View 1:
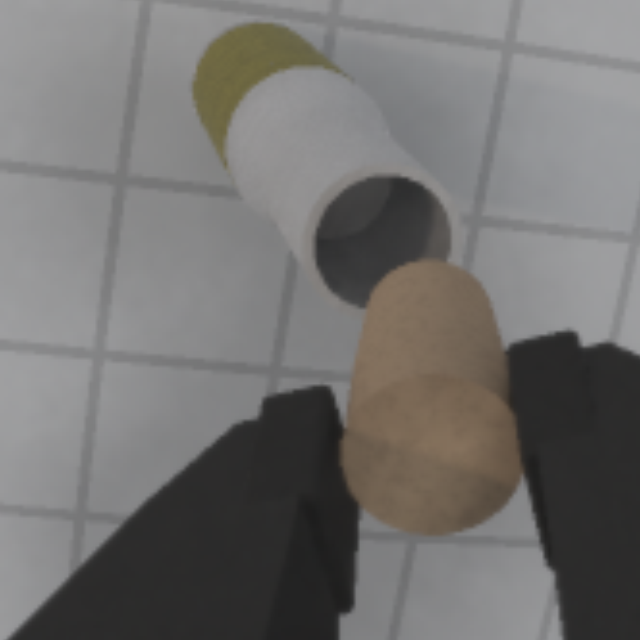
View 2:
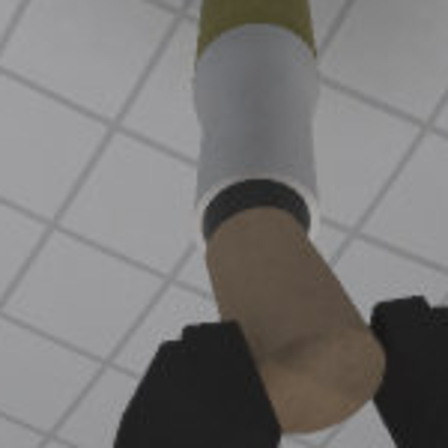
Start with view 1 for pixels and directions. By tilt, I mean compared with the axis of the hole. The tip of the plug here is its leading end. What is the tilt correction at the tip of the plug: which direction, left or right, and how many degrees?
Left, 14.0°
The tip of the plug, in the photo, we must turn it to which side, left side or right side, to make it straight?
left
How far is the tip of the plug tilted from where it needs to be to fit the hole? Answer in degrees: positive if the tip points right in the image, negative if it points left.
+14.0°
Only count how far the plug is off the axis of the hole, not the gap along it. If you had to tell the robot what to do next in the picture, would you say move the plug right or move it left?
I'd say move it left.
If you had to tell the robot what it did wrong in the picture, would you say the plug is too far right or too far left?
I'd say it's too far right.
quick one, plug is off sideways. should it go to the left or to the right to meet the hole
to the left
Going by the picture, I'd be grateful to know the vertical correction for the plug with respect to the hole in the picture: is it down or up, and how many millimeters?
Up, 4 mm
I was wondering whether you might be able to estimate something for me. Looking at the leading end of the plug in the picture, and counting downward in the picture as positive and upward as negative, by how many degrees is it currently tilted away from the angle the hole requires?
-4.3°
